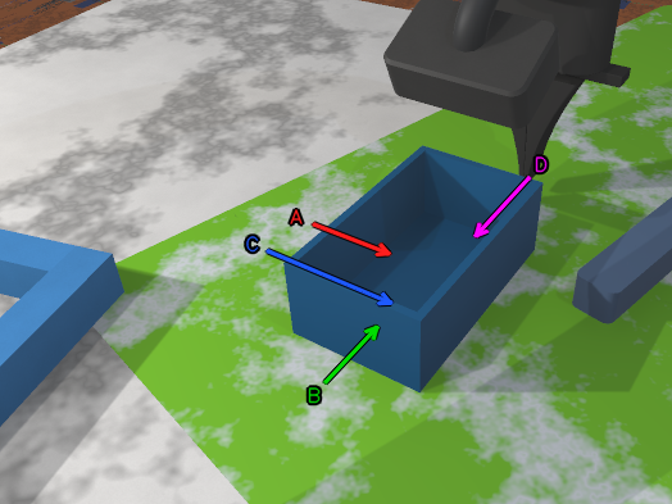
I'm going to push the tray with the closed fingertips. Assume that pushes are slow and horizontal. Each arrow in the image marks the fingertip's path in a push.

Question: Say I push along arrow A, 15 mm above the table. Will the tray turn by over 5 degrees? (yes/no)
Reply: no
